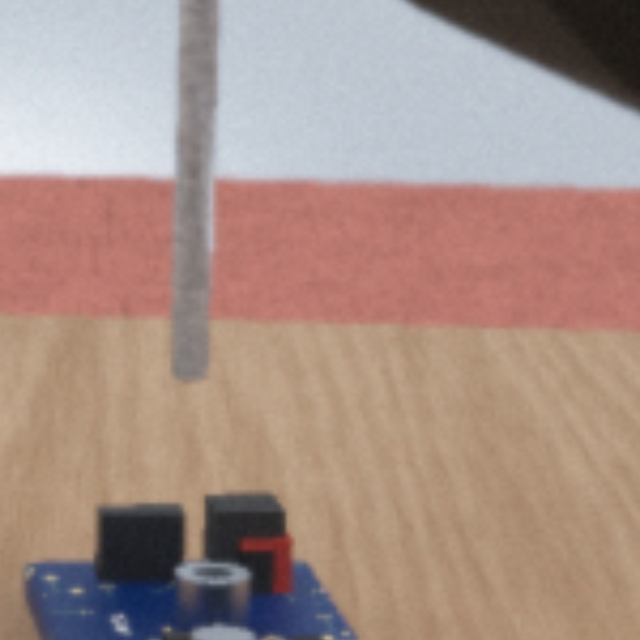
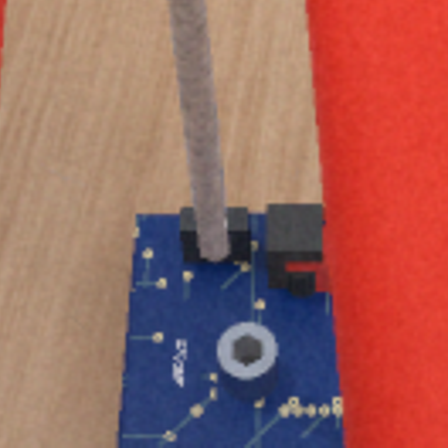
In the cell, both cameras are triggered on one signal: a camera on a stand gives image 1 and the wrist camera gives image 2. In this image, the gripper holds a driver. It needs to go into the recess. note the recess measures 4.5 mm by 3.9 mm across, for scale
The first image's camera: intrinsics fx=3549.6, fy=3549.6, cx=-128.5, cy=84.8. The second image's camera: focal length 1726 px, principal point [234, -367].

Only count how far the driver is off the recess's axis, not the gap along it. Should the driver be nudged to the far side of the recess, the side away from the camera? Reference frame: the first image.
No
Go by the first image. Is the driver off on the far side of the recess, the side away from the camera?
Yes
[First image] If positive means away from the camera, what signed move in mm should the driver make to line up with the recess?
-1.0 mm
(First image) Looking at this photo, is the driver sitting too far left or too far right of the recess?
It's sitting too far left.
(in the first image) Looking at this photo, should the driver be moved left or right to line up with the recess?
It should be moved right.
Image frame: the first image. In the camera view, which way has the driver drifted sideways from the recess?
To the left
